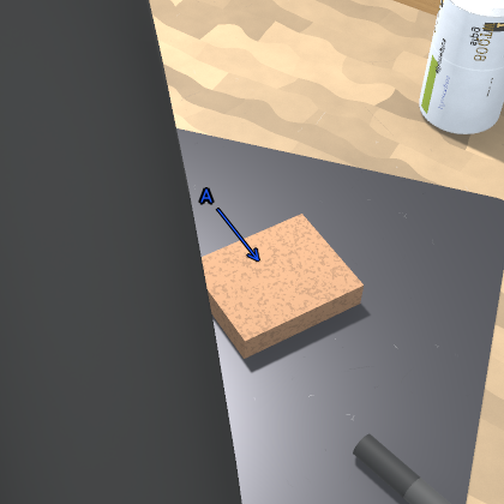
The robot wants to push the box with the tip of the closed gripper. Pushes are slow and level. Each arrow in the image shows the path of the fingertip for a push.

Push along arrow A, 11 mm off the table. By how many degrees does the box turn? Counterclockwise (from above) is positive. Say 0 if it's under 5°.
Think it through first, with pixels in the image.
The push goes from (218, 209) to (257, 259).
In the image, it goes mostly down.
The center of mass is at (274, 283).
The push's line passes through the center of mass.
Pushing down, through the center of mass, slides it with almost no turn.
Answer: 0
